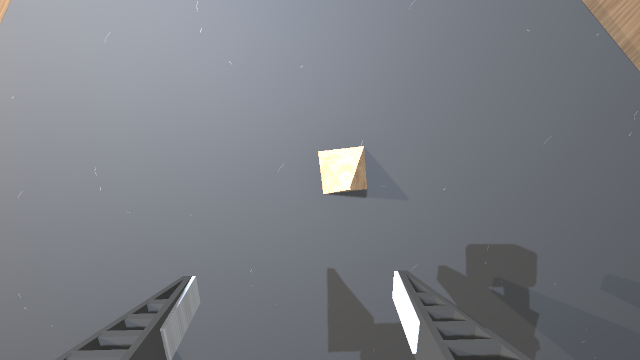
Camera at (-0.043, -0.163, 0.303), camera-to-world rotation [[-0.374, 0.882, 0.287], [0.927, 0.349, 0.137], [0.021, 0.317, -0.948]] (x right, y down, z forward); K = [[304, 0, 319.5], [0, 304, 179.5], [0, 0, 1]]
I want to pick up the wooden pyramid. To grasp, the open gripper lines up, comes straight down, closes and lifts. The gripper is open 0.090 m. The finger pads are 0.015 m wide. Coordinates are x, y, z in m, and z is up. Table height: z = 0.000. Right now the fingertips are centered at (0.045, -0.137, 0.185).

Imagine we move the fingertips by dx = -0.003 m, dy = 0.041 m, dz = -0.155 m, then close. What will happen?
It's held firmly, and lifts cleanly.

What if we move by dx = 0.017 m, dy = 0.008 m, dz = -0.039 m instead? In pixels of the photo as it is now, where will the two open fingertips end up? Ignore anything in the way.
(227, 272) and (376, 268)

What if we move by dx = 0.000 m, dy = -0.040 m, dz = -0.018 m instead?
(132, 242) and (313, 237)

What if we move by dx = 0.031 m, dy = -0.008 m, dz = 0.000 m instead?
(165, 334) and (349, 329)

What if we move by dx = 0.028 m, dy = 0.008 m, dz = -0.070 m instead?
(234, 258) and (361, 255)

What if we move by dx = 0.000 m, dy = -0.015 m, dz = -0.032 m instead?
(191, 242) and (353, 238)

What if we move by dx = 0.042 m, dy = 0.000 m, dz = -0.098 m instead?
(228, 249) and (339, 247)

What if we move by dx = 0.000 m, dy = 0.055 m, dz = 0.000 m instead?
(309, 323) and (493, 318)

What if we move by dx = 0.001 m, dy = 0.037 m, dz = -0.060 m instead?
(284, 247) and (418, 243)
